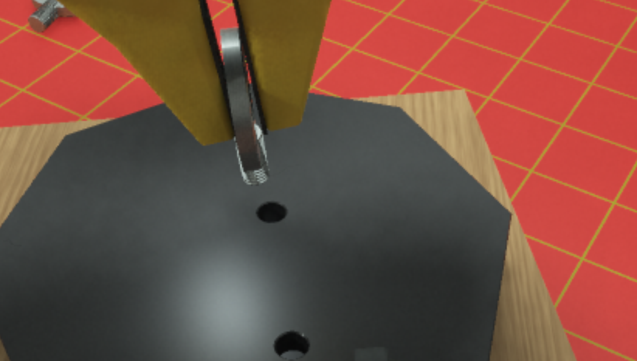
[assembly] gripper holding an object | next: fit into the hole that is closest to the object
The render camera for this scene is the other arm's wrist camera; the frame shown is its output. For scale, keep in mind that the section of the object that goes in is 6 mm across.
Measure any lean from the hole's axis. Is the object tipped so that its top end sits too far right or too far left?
left

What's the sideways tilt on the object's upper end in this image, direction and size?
Left, 3°

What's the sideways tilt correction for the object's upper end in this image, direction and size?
Right, 3°

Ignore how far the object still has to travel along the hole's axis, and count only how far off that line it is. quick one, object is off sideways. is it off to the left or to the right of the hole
to the left

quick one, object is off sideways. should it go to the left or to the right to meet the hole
to the right

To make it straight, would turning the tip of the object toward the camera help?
Yes

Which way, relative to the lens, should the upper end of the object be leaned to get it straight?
Away from the lens

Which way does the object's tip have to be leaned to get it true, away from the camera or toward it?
Toward
